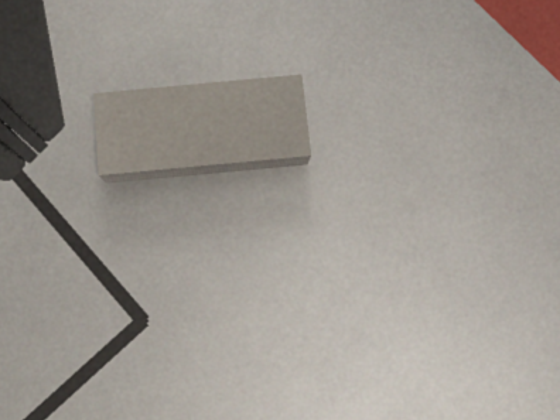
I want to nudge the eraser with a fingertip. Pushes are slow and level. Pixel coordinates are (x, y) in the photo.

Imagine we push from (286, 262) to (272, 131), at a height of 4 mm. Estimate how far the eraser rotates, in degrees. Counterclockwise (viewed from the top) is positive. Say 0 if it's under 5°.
27
